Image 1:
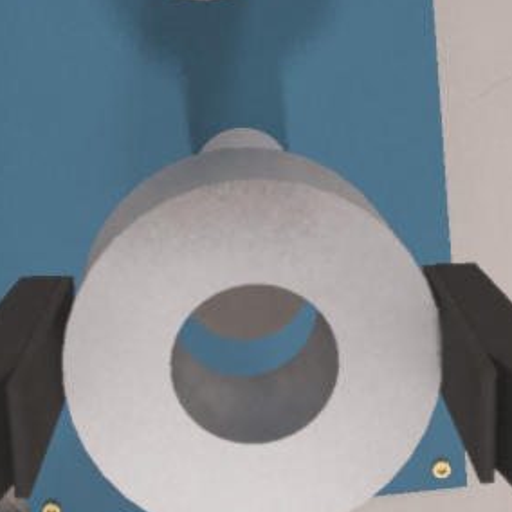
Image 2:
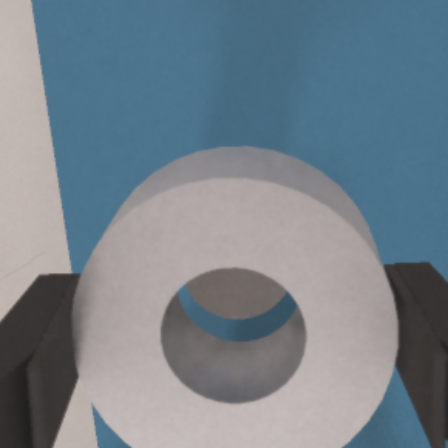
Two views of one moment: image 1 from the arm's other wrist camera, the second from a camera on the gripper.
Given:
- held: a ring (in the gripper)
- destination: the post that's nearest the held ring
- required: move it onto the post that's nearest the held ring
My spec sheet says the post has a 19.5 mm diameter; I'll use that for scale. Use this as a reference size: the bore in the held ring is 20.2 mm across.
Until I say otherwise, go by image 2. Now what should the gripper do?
Swing the ring's back end 3.2 degrees right and 3.4 degrees to the near side, pivoting on its leading end. Then guide it straight on.
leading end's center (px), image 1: x=244, y=307
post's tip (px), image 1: x=244, y=279
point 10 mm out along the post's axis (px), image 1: x=245, y=305
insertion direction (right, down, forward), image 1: [-0.01, -0.24, 0.97]
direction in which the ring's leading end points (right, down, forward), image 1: [-0.06, -0.18, 0.98]
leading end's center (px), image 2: x=239, y=283
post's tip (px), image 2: x=237, y=265
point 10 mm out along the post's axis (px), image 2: x=238, y=282
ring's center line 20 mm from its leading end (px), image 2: x=233, y=334
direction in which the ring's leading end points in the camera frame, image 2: [0.04, -0.23, 0.97]
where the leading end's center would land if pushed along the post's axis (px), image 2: x=238, y=265
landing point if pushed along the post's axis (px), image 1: x=243, y=279
